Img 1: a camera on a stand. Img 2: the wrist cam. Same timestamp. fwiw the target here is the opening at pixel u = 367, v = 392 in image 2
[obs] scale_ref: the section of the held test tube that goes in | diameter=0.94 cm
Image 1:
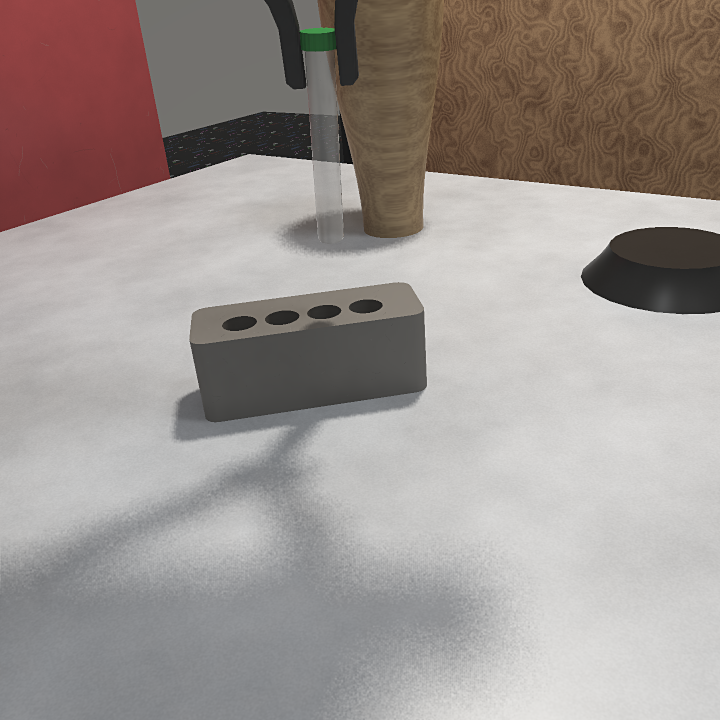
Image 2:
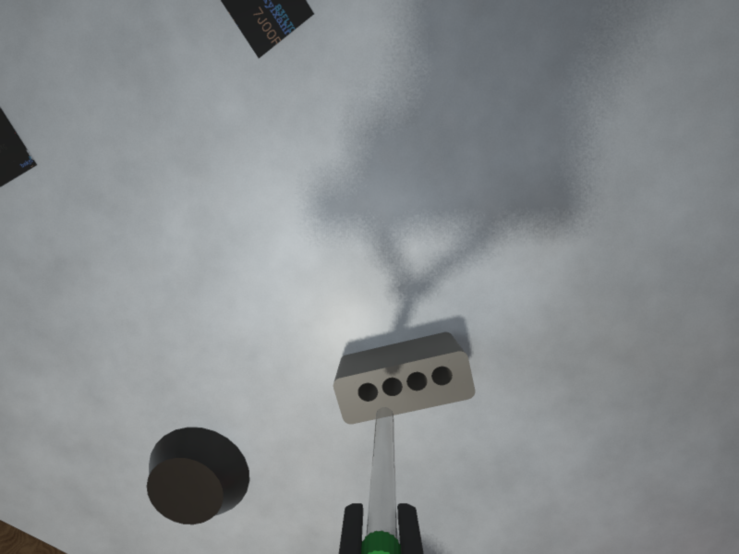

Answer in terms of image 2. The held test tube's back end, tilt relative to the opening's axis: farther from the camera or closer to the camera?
Closer

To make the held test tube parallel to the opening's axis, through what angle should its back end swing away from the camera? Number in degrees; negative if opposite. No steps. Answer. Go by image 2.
4

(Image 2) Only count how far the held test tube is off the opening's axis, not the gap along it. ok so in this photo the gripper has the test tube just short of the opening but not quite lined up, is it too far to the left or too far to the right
too far to the right

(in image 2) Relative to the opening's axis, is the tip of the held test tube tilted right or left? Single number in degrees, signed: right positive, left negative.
3

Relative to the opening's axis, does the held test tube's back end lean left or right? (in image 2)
Left

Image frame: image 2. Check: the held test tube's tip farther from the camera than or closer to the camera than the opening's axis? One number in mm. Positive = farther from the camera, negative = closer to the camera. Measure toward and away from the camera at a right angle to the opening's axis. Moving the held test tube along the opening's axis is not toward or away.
-6.1

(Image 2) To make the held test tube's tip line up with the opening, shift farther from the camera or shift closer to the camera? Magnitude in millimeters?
Farther, 6.1 mm

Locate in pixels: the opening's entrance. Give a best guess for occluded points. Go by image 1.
(365, 306)

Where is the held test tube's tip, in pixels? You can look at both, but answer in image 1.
(331, 239)

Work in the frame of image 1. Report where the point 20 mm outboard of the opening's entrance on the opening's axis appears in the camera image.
(361, 257)

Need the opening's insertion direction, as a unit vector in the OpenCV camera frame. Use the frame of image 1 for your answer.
[0.07, 0.88, 0.46]

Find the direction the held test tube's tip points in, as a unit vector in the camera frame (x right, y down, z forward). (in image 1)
[0.03, 0.85, 0.53]

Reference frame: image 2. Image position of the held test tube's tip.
(384, 414)

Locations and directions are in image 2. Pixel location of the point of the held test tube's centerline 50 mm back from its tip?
(382, 502)

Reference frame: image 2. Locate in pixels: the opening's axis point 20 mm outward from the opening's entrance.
(366, 412)

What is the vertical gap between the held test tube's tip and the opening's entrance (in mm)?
29.6 mm

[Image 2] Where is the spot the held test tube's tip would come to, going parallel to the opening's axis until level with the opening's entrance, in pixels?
(383, 383)

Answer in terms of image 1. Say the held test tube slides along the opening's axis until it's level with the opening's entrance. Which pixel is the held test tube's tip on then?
(338, 313)
